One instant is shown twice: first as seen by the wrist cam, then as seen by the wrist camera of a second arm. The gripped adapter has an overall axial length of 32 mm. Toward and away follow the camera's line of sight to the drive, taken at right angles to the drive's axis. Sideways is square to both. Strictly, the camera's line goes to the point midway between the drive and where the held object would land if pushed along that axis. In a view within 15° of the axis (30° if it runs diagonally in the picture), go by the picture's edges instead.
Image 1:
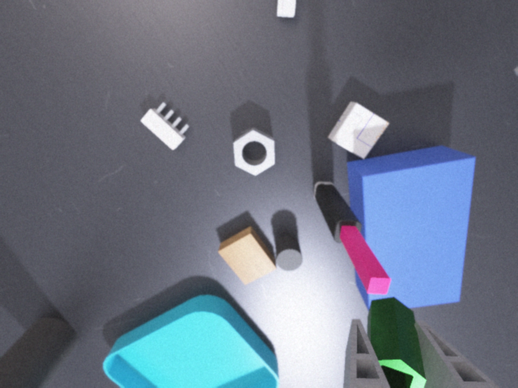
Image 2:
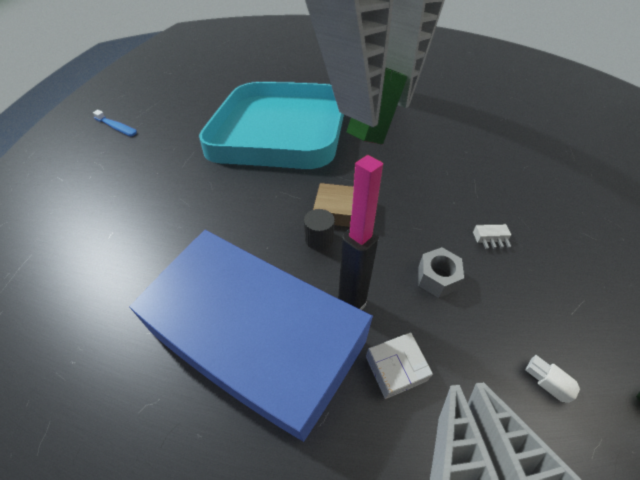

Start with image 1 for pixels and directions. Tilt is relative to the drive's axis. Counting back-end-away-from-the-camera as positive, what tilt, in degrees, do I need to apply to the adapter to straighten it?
13 degrees
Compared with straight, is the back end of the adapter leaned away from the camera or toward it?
Toward the camera
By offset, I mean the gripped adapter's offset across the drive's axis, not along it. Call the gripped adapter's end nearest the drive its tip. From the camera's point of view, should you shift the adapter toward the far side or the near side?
The near side
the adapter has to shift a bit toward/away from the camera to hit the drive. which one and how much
toward, 3 mm
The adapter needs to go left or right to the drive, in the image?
Right
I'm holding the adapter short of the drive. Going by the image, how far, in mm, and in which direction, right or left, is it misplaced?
2 mm, left
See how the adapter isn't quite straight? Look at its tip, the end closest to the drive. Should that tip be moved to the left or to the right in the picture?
Left
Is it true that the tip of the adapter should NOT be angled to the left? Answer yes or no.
no
